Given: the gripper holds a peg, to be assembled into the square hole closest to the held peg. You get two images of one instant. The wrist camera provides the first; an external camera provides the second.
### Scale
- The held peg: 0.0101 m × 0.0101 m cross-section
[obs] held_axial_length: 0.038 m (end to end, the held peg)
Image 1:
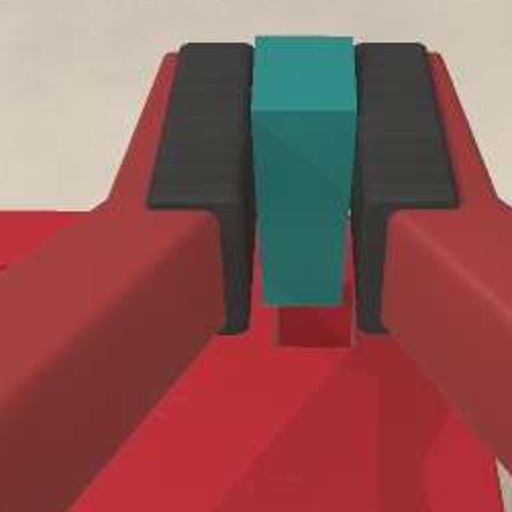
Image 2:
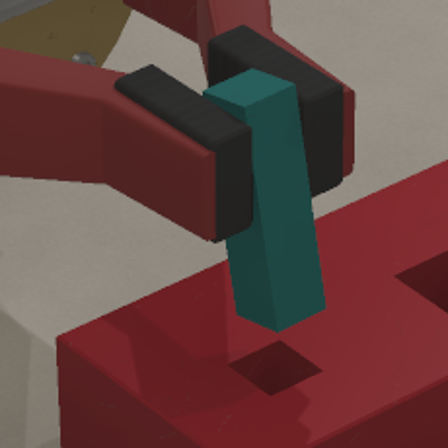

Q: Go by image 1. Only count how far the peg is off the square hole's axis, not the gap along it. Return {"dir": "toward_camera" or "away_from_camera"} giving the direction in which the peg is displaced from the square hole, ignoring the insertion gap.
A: {"dir": "toward_camera"}
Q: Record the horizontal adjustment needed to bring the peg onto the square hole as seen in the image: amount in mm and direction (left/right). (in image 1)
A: 1.8 mm right
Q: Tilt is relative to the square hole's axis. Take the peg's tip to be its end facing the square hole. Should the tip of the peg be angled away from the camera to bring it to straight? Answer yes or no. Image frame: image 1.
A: no
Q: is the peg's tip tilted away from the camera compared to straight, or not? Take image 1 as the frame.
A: yes
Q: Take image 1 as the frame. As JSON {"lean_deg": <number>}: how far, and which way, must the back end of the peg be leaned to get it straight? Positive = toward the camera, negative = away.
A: {"lean_deg": -11}
